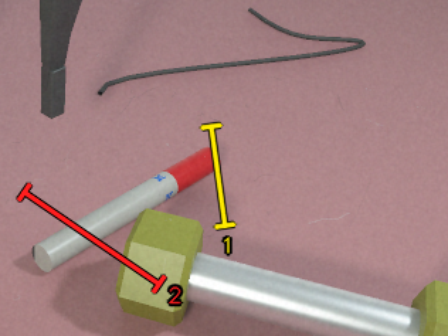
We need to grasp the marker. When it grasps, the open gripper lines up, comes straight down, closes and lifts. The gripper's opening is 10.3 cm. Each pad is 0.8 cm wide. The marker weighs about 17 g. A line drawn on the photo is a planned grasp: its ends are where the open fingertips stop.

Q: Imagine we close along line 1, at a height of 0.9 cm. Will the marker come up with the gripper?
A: No
